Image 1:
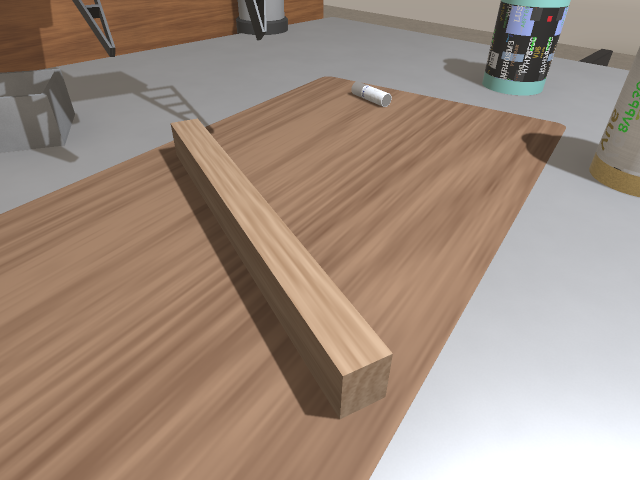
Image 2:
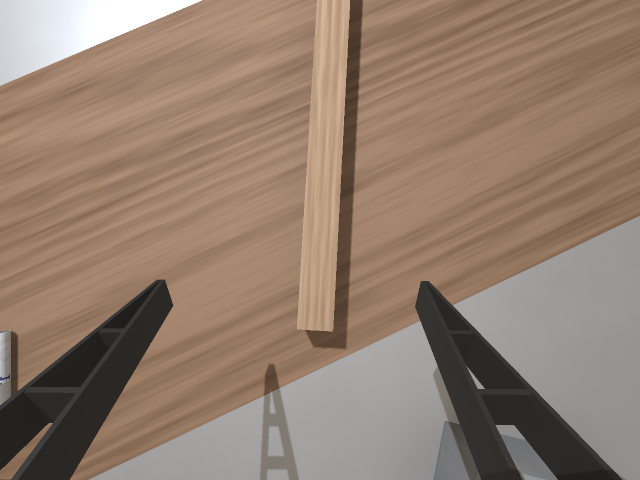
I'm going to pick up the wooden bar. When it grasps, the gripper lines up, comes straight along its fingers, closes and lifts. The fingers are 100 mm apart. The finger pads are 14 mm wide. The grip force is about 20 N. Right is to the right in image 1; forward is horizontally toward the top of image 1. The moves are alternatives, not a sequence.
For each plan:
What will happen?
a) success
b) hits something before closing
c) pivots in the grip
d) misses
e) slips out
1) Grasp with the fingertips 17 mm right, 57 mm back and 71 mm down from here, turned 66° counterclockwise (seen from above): b
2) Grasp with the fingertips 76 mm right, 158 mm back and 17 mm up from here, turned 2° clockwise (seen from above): d
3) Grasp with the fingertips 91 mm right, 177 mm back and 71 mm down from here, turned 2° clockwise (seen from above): a
